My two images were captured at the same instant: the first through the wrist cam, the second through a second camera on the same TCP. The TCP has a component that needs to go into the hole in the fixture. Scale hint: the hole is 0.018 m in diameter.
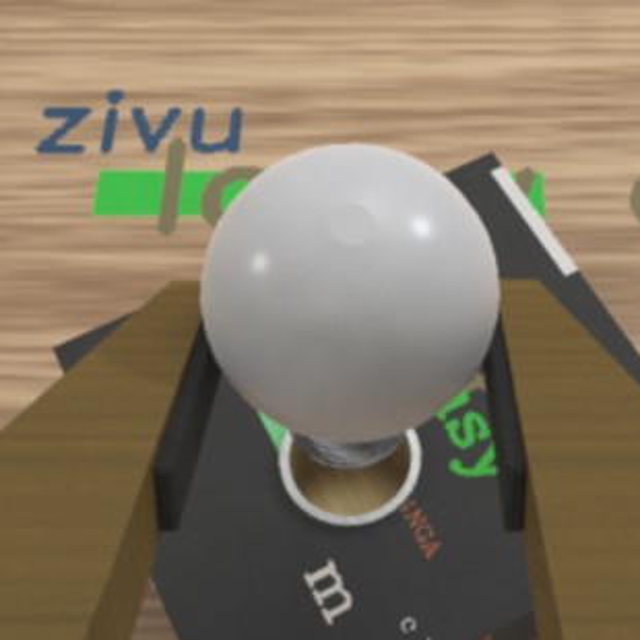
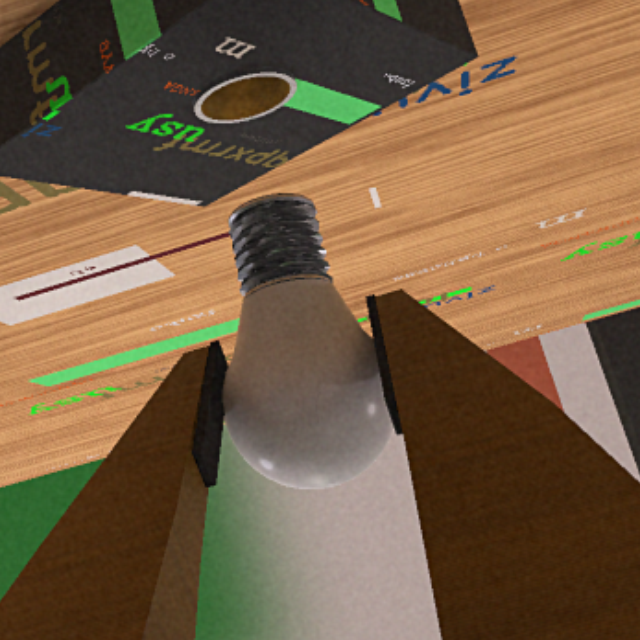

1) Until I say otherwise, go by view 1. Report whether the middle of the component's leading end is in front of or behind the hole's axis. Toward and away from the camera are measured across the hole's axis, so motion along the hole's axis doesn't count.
In front
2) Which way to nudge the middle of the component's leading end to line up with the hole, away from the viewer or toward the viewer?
Away
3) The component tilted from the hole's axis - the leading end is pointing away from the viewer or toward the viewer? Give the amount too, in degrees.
6° away
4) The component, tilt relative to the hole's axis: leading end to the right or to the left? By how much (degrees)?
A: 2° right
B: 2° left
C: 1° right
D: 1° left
B
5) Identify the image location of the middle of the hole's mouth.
(350, 456)
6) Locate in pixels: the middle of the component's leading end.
(348, 407)
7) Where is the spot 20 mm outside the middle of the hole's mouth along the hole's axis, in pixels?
(345, 398)
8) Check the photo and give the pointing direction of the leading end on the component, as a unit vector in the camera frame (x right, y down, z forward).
[-0.04, 0.46, 0.88]
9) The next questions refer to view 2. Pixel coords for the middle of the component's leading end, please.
(270, 212)
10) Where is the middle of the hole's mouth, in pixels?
(245, 99)
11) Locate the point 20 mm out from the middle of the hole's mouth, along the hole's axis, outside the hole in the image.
(271, 192)
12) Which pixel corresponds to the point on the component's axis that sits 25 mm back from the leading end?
(297, 339)
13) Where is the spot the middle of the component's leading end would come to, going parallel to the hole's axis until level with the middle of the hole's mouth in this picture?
(238, 93)
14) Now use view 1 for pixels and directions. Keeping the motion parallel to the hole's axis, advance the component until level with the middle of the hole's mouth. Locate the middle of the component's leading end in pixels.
(354, 479)
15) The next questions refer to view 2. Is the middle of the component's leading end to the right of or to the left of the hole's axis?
Left
